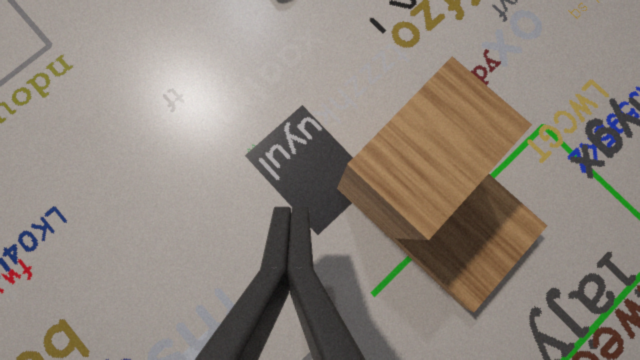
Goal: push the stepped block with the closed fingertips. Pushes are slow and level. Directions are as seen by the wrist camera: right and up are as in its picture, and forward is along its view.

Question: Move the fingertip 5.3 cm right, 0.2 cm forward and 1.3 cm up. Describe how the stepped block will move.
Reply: It slides along with almost no turn.

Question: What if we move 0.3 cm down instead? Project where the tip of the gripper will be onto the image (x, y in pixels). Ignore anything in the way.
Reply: (292, 230)

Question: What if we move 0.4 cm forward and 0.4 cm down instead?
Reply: (293, 229)

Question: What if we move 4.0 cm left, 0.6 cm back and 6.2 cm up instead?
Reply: (184, 56)

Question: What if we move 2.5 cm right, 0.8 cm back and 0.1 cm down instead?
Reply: (359, 227)

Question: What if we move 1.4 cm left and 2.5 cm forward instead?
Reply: (265, 215)

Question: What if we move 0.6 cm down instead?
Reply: (292, 238)

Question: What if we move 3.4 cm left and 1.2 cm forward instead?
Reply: (214, 218)

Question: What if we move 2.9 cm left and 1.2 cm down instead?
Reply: (218, 252)
